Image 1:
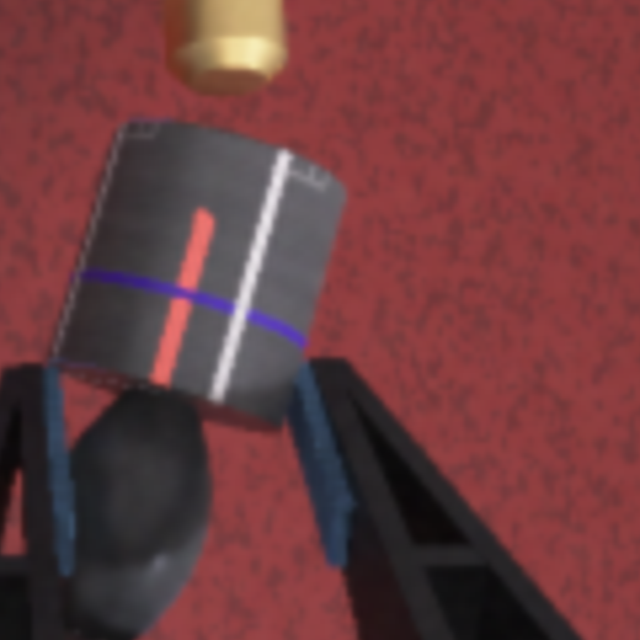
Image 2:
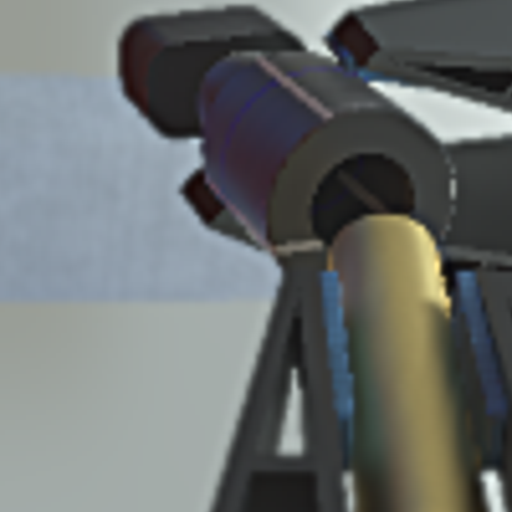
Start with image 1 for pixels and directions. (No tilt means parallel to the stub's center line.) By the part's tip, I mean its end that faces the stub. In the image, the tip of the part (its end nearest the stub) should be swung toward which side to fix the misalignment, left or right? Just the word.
left
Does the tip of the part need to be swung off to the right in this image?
No.
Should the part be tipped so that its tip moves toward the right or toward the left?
Its tip should move toward the left.
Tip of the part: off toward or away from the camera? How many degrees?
Toward, 6.2°
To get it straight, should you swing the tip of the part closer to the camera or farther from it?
farther
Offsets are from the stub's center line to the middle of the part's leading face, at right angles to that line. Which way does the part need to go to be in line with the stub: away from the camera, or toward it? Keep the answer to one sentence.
It needs to go toward the camera.
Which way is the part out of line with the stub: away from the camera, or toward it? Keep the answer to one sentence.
It is out of line away from the camera.
